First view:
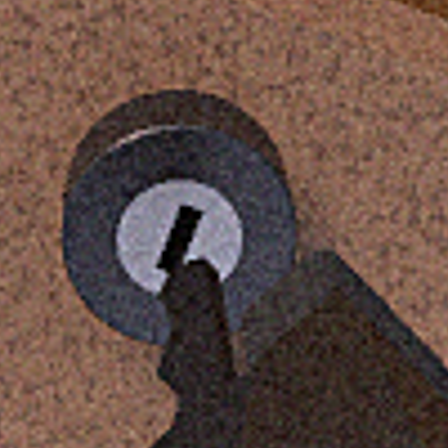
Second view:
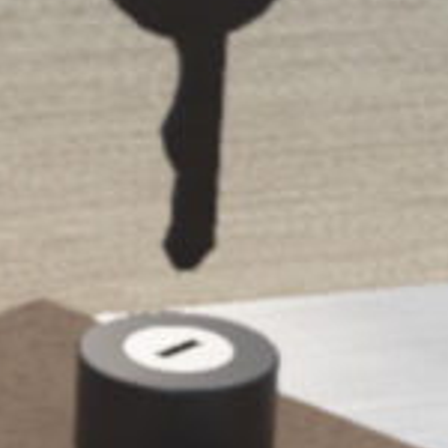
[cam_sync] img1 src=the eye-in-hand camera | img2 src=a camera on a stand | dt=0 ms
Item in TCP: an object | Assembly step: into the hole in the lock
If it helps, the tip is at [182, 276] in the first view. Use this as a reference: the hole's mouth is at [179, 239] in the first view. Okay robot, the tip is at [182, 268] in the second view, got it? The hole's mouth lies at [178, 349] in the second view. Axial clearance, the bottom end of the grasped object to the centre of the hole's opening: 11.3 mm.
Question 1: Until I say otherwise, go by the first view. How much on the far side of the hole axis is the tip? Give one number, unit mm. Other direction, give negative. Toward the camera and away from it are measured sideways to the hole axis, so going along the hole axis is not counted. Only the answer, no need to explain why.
0.0

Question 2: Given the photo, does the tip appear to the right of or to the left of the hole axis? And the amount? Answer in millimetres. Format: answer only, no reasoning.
left, 0.1 mm

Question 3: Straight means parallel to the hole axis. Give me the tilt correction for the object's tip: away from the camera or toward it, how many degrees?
Away from the camera, 3.3°

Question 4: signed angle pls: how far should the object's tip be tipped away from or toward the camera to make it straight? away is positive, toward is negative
+3.3°

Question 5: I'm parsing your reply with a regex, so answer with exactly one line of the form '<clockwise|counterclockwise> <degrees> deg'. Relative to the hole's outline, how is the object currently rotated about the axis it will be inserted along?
clockwise 26.1 deg

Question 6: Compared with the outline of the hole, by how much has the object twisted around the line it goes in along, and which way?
Clockwise, 26.1°.
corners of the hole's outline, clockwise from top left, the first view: [181, 203], [204, 211], [177, 275], [155, 268]
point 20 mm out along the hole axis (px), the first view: [185, 308]
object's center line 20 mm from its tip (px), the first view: [193, 363]
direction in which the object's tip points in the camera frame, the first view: [0.01, -0.48, 0.88]
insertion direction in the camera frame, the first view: [0.03, -0.43, 0.90]
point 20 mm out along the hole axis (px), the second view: [186, 204]
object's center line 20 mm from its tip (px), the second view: [190, 123]
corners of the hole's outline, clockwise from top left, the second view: [149, 354], [192, 337], [207, 343], [165, 360]
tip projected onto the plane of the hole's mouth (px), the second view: [178, 348]
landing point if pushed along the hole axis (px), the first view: [178, 239]

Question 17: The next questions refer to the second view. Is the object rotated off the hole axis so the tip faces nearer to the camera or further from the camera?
further

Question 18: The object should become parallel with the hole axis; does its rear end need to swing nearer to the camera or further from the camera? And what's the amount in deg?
further, 3.4 degrees
